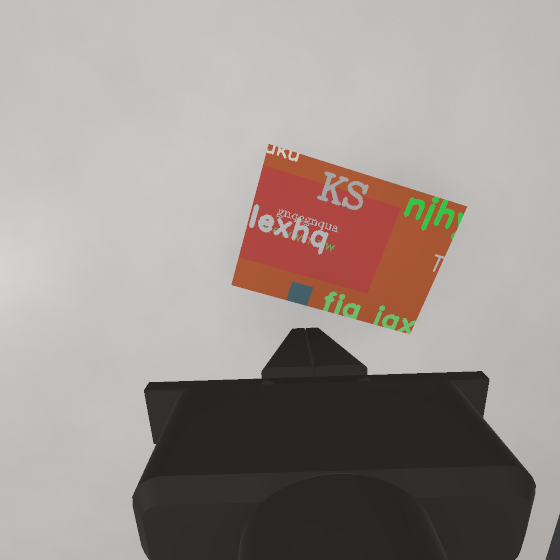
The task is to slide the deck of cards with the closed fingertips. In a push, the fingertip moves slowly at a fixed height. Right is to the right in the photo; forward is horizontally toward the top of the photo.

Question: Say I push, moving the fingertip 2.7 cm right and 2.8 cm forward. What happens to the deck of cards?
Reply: It slides, and turns counterclockwise by about 25° (seen from above).

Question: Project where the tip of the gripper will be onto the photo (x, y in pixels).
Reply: [361, 291]

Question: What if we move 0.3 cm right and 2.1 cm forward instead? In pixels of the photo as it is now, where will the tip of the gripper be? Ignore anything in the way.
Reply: [313, 304]
